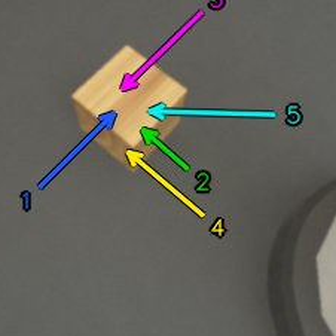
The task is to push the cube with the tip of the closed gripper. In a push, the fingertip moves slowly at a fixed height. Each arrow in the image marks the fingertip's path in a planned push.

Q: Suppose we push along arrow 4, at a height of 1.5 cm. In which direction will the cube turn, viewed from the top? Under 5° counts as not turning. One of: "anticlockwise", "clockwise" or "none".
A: clockwise
